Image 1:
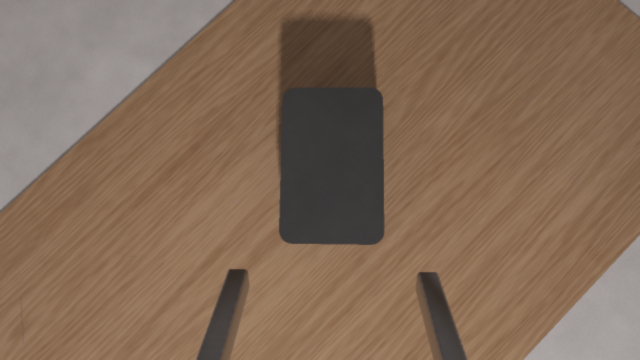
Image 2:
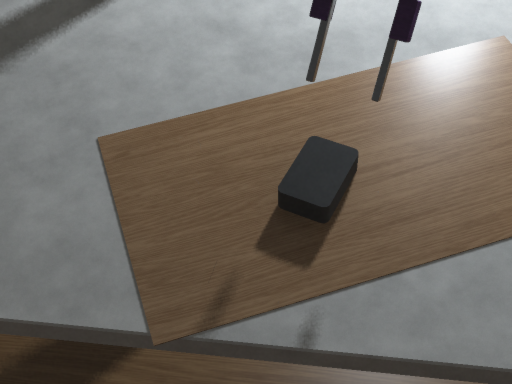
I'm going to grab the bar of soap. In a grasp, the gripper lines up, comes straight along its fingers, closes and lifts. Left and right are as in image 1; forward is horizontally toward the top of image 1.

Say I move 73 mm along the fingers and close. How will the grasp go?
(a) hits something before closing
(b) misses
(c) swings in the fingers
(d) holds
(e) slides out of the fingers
e
